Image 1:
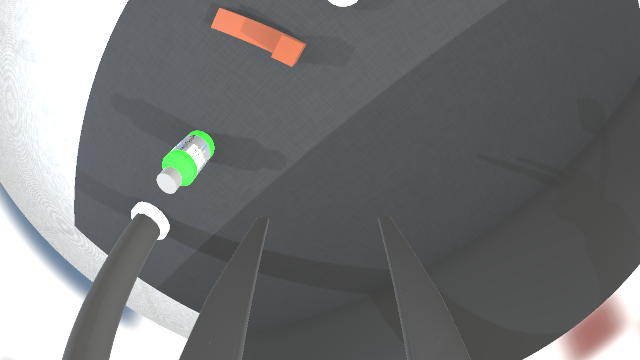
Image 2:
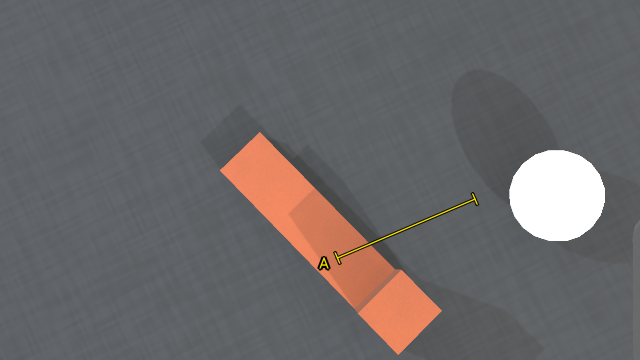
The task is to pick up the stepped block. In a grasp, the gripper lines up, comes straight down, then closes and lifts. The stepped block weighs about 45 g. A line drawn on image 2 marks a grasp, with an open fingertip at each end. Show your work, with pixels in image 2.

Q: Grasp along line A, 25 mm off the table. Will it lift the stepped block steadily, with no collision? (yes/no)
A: Open fingertips: (337, 257) and (474, 199)
Way in: clear.
Between the pads: nothing. They close 12 mm to the side of it.
Answer: no
